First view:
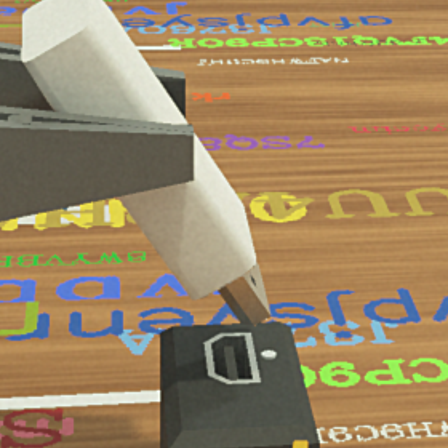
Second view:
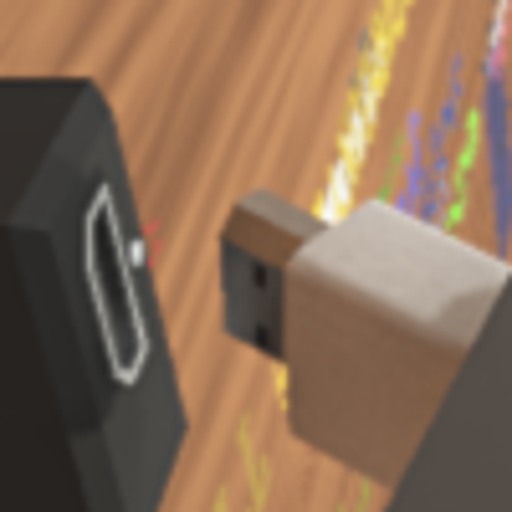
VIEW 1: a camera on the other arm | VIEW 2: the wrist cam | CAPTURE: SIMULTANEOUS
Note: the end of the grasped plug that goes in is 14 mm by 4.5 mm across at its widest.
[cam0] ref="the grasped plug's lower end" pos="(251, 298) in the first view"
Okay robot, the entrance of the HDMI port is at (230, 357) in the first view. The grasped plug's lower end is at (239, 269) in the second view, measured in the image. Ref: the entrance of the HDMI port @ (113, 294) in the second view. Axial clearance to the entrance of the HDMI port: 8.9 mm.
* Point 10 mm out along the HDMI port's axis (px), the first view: (231, 292)
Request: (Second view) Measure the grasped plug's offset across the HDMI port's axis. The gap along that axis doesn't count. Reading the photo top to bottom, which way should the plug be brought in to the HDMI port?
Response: Toward the bottom
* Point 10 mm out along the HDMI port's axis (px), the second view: (245, 292)
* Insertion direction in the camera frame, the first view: [-0.04, 0.96, 0.26]
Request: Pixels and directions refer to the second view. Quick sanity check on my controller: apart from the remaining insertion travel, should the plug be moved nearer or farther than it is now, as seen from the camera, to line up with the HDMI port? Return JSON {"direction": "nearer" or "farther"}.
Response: {"direction": "nearer"}
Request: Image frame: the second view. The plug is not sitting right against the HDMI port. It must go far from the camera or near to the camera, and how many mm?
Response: Near to the camera, by 2 mm.
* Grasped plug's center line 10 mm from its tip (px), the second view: (338, 322)
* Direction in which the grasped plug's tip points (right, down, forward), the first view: [0.45, 0.77, 0.44]
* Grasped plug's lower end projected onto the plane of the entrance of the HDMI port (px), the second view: (124, 271)
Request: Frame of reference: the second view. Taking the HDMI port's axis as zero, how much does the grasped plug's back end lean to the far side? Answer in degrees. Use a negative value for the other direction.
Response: -21.2
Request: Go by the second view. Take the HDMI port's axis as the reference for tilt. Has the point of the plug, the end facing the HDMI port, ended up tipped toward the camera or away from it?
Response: Away from it
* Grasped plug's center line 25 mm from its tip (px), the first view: (159, 167)
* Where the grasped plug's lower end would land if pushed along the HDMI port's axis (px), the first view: (251, 356)
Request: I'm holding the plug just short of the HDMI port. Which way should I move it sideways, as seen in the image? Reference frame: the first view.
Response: Left.
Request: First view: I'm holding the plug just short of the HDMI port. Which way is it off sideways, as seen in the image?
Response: Right.
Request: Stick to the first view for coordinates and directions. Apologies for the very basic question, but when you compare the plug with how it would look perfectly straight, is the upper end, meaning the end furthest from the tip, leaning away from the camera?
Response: No
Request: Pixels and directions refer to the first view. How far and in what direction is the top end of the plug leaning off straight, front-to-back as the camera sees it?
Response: 11.7° toward the camera
